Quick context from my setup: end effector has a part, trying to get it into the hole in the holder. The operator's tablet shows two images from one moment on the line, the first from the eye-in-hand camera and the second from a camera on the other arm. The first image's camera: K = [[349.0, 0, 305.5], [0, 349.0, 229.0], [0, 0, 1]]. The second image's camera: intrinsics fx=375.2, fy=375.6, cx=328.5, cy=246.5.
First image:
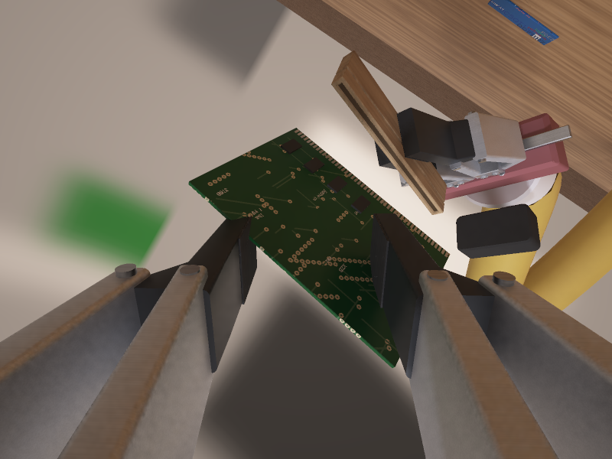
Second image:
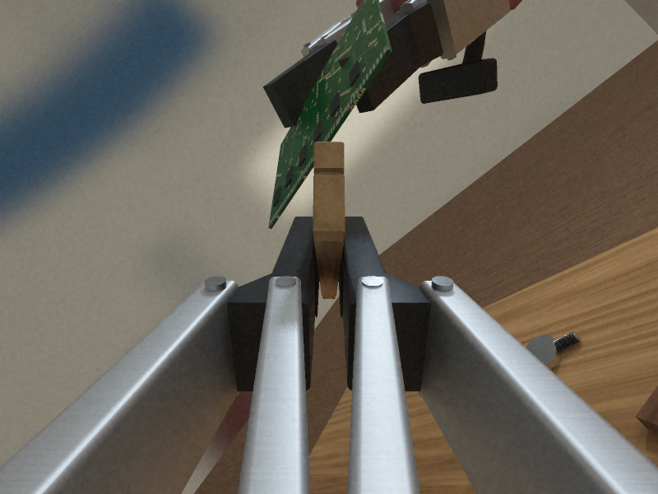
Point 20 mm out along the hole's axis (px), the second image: (328, 165)
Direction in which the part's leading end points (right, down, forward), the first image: [0.54, -0.48, 0.69]
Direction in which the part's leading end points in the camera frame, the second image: [0.00, 0.76, -0.65]
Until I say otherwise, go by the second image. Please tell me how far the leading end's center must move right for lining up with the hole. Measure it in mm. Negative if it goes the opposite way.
4
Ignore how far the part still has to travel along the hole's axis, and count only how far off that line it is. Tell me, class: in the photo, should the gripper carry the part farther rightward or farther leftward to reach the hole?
It should carry it farther rightward.
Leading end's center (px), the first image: (369, 189)
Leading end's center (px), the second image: (317, 158)
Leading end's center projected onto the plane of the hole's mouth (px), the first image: (380, 151)
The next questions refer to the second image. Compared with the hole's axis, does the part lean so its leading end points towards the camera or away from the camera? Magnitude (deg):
Towards, 25.2°
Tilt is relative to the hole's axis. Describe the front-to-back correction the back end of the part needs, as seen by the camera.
Leaning toward the camera
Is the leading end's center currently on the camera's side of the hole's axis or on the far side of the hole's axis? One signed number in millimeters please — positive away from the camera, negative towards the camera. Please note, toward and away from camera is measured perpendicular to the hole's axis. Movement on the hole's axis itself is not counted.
7
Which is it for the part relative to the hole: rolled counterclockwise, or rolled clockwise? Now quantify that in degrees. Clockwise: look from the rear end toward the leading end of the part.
Counterclockwise, 30.2°
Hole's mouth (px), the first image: (394, 157)
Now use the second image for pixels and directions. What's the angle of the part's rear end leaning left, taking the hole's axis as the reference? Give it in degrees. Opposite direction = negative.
-0.5
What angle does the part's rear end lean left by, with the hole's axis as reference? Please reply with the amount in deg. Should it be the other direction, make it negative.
-0.5
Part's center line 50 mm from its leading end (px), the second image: (319, 96)
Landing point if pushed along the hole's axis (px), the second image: (316, 221)
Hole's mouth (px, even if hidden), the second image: (328, 215)
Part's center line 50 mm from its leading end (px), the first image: (315, 242)
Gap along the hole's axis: 27 mm
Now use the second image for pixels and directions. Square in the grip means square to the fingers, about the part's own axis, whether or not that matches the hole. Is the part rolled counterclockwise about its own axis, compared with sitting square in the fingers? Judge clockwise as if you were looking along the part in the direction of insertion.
No
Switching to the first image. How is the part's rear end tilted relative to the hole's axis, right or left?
Left
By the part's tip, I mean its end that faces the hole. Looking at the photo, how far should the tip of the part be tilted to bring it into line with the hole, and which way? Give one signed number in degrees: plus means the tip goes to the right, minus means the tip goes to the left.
-16.4°
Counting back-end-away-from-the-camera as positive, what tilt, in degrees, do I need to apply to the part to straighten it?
19.4 degrees
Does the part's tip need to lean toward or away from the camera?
It needs to lean toward the camera.
